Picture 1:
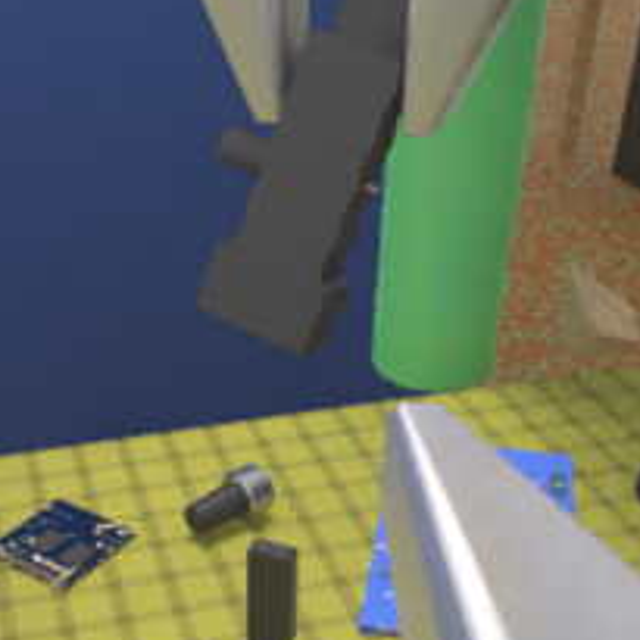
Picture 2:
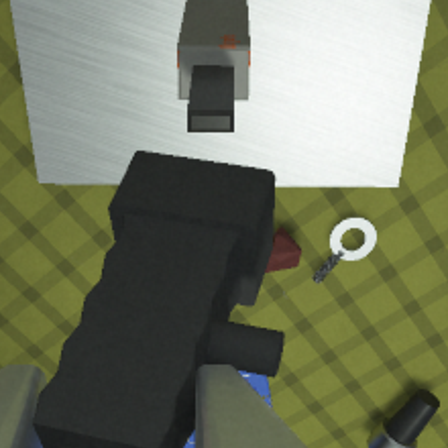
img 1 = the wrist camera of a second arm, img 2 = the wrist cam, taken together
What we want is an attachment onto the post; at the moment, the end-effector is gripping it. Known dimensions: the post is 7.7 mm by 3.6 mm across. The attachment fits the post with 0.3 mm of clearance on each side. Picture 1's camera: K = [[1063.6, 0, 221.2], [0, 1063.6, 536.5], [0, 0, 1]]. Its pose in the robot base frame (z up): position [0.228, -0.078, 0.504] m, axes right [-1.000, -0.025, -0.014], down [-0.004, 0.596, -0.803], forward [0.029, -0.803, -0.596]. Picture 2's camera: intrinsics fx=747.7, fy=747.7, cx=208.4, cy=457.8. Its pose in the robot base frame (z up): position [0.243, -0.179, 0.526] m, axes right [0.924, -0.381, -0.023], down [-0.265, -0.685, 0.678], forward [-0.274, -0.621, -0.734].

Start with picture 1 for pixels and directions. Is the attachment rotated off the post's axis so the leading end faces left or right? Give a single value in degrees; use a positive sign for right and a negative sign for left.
-20

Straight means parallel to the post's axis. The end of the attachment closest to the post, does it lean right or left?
It leans left.

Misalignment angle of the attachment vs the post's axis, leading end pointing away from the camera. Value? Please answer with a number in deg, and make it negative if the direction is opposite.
-11

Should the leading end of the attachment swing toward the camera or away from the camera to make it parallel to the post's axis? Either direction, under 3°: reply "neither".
away

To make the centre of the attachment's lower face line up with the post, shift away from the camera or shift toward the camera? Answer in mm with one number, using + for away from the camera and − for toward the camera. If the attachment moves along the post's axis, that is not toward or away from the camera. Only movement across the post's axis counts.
4.2

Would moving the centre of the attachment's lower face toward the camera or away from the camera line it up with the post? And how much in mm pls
away, 4.2 mm

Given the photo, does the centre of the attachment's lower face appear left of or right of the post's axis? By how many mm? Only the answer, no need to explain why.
left, 2.0 mm
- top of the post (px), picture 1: [273, 545]
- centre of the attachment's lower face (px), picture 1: [262, 326]
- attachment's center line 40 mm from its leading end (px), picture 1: [377, 23]
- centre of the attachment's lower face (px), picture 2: [206, 202]
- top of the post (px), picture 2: [210, 122]
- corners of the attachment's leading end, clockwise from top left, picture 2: [134, 147], [276, 168], [273, 252], [146, 231]
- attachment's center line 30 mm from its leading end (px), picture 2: [125, 404]
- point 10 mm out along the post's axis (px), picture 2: [209, 145]
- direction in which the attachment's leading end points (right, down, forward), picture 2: [0.27, -0.84, 0.47]
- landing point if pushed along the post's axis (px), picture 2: [213, 92]
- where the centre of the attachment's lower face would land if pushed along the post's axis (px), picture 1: [260, 561]
